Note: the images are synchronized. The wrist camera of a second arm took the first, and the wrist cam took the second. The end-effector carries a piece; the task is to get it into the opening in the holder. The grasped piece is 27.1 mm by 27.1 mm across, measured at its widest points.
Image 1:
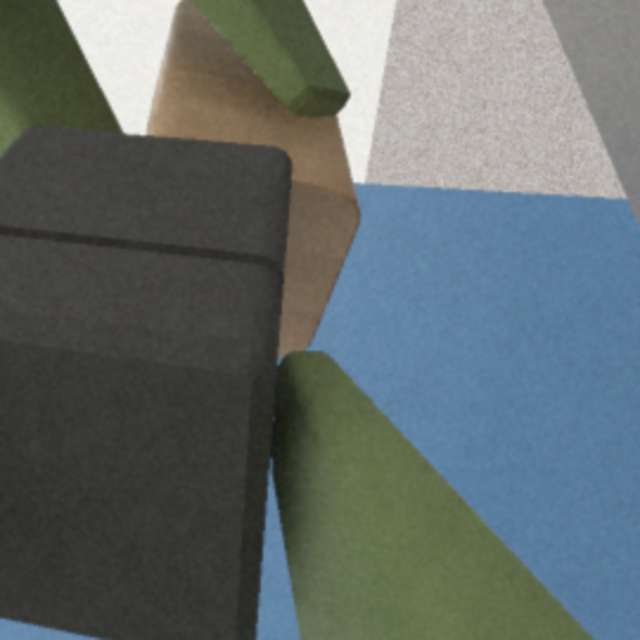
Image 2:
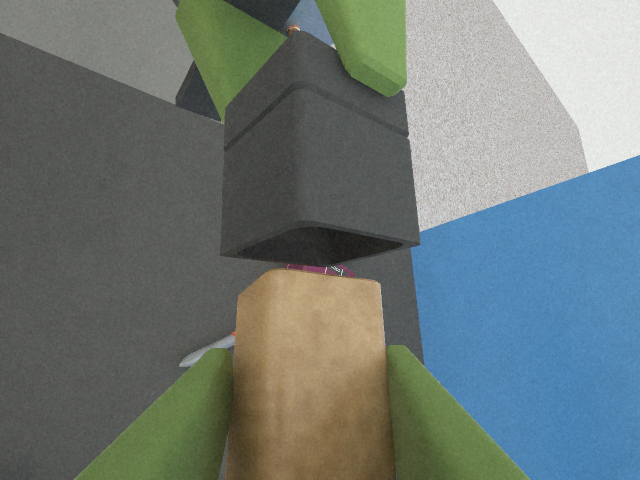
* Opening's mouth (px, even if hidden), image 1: (149, 258)
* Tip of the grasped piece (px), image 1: (231, 263)
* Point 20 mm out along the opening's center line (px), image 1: (175, 187)
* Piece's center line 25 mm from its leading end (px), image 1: (232, 164)
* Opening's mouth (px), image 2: (318, 250)
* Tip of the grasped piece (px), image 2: (306, 289)
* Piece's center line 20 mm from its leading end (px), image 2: (306, 379)
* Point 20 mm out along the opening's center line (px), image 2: (321, 346)
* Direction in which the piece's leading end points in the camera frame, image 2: [-0.02, -0.92, 0.38]
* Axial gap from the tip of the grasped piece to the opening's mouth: 7.2 mm
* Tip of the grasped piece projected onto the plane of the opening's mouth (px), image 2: (305, 259)
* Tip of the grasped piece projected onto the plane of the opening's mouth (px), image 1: (225, 293)
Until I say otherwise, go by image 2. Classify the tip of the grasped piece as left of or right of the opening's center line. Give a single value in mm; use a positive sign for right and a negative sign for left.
-3.0
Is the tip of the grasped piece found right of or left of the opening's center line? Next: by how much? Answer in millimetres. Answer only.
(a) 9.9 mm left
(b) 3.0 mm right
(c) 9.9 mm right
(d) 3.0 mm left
d
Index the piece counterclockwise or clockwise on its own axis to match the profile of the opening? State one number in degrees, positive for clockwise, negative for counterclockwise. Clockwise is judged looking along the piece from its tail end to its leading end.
13
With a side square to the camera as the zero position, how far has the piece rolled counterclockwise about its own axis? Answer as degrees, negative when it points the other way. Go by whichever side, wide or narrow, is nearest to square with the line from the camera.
-24
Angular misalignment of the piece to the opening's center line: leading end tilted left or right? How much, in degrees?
1° right
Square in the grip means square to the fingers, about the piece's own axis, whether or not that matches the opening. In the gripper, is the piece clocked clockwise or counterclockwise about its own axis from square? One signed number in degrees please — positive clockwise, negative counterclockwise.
27
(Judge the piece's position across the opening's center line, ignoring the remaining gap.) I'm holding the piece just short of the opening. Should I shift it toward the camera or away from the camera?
I should shift it toward the camera.
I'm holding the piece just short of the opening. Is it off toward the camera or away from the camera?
It's off away from the camera.
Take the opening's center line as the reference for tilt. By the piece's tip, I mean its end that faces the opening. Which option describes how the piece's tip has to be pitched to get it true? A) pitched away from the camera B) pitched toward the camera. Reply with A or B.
B
